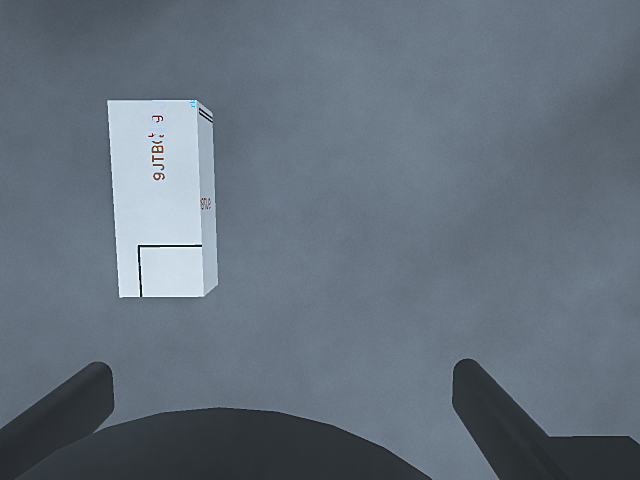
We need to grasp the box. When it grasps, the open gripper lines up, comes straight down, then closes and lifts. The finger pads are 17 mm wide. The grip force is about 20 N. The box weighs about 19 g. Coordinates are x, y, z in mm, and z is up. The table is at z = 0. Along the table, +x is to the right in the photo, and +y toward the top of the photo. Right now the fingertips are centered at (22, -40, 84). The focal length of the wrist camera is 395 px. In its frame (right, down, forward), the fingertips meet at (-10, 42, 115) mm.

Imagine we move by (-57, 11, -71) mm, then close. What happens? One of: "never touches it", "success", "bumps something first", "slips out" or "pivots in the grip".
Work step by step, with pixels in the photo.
Open fingertips: (70, 291) and (279, 290)
Their height above the table: 12 mm
Way in: clear.
The fingers overlap it by 12 mm from their tips.
Width at the pads: 36 mm
Once gripped, the pads press on it head-on.
Weight: about 19 g
Center of mass: (167, 200), 39 mm horizontally from the middle of where it's gripped
The pads can hold that.
Answer: success

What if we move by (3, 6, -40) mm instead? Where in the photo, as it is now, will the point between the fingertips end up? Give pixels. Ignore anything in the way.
(301, 321)

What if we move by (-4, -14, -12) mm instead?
(275, 409)
